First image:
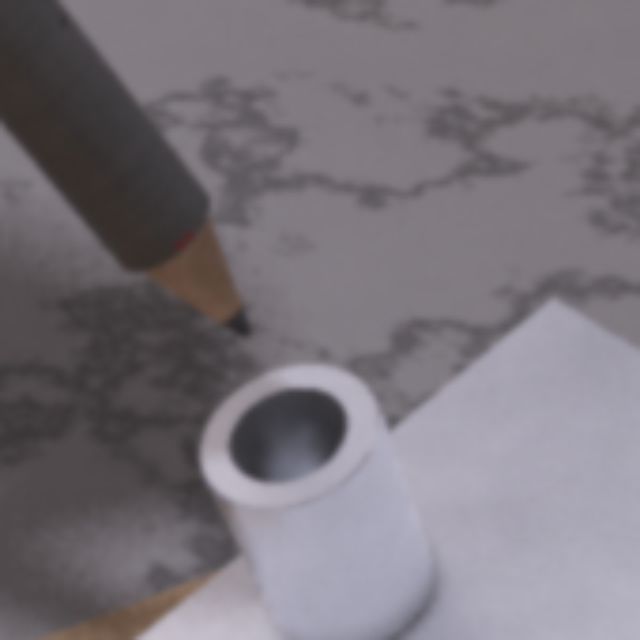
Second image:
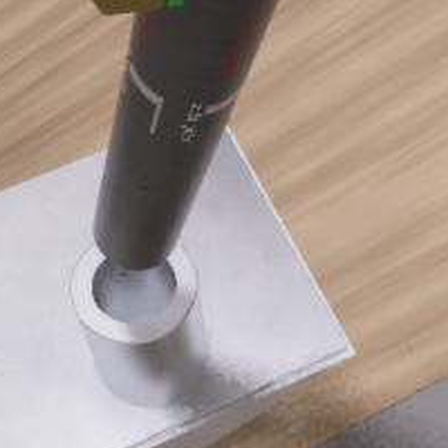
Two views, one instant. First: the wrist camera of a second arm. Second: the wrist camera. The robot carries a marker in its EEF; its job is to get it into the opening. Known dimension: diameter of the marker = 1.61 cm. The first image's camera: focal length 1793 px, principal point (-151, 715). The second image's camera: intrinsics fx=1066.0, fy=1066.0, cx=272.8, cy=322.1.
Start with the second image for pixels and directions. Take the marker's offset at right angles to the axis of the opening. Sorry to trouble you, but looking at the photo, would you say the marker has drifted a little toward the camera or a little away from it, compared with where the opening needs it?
toward
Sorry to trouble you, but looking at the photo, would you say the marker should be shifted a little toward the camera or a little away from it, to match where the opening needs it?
away
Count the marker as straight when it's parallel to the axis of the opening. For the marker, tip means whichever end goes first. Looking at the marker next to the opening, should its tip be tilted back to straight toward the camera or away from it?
Its tip should be tilted back toward the camera.
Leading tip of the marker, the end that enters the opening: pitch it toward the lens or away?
Toward the lens
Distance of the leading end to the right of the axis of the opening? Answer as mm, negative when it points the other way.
-1.6
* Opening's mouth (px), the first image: (287, 434)
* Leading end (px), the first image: (247, 334)
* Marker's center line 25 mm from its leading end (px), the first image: (160, 225)
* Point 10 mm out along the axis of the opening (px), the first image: (271, 395)
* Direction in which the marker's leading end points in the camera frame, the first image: [0.64, 0.51, 0.58]
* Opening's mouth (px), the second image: (134, 284)
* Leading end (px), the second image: (123, 272)
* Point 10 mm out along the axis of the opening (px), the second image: (128, 264)
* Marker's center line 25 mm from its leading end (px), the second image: (136, 228)
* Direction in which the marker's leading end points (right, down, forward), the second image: [-0.23, 0.28, 0.93]
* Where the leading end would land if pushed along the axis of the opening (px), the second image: (133, 308)
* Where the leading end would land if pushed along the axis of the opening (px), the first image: (278, 408)
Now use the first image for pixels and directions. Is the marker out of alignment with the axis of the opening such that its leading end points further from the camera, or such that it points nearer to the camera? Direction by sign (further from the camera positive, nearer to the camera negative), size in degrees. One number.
-8
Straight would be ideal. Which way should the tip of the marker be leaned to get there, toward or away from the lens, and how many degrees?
Away from the lens, 8°
